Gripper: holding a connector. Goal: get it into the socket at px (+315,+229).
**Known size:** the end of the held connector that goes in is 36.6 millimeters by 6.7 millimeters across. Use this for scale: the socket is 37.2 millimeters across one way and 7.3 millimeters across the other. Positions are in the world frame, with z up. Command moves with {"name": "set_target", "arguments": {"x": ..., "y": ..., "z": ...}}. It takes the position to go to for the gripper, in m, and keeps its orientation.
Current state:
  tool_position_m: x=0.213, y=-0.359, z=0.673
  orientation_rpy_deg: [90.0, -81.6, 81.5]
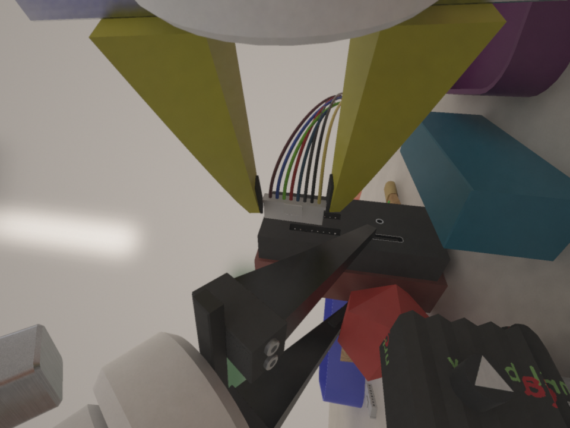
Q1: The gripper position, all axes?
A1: x=0.213, y=-0.359, z=0.673
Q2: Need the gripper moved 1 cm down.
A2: {"name": "set_target", "arguments": {"x": 0.213, "y": -0.359, "z": 0.663}}
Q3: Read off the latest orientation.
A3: [90.0, -81.6, 81.5]
